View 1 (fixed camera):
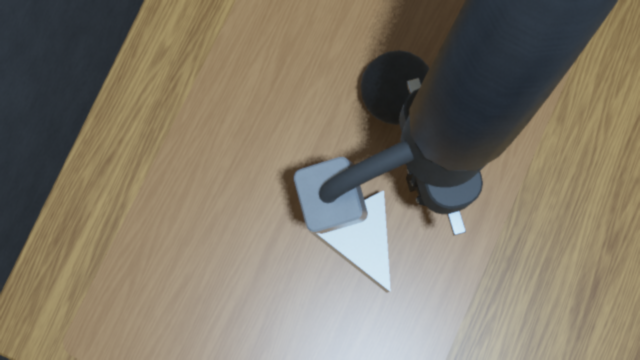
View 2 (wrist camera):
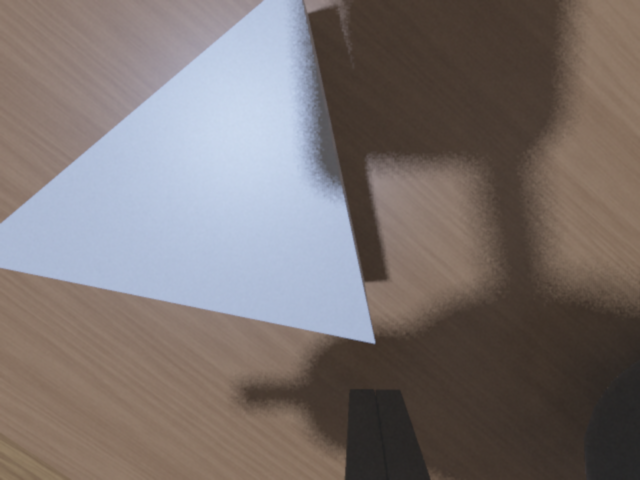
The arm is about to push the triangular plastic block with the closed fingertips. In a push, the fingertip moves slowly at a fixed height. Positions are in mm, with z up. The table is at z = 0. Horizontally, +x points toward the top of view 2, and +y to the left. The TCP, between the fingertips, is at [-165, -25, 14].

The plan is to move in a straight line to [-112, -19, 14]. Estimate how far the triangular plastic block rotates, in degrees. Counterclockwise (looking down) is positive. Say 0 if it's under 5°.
28

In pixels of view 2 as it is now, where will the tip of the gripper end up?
[357, 219]

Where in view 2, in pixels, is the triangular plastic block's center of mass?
[226, 189]

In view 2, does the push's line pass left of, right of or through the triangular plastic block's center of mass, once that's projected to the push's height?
Right of it

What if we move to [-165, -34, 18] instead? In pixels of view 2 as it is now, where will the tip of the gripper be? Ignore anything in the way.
[412, 427]
